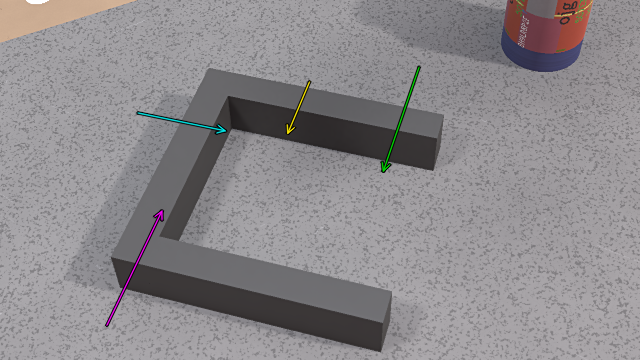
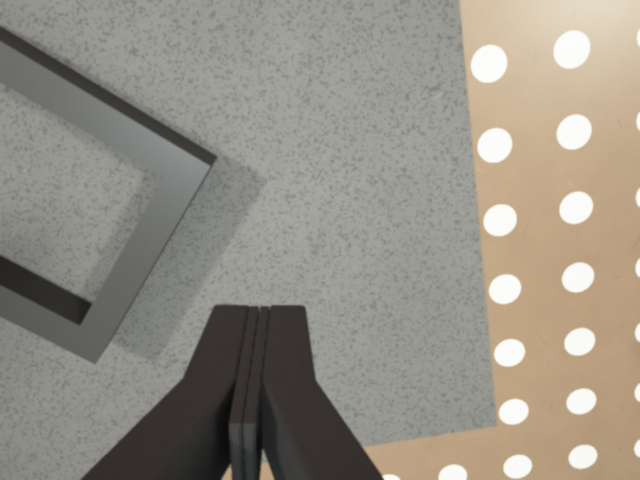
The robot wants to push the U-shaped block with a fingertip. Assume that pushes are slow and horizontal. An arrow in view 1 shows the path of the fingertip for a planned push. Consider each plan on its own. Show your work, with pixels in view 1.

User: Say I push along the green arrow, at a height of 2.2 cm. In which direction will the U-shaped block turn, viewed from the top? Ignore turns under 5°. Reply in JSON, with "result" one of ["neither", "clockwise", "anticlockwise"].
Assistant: Center of mass: [258, 191]
Path: [419, 67] to [383, 170]
Looking along the push, its line passes 5.9 cm left of the center of mass.
Pushing on the left turns it clockwise.
Answer: {"result": "clockwise"}

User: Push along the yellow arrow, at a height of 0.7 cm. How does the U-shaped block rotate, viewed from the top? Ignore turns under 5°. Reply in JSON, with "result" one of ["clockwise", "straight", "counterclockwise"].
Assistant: Center of mass: [258, 191]
Path: [309, 81] to [287, 133]
The line of the push goes through the center of mass.
That leaves almost no lever to turn it.
Answer: {"result": "straight"}
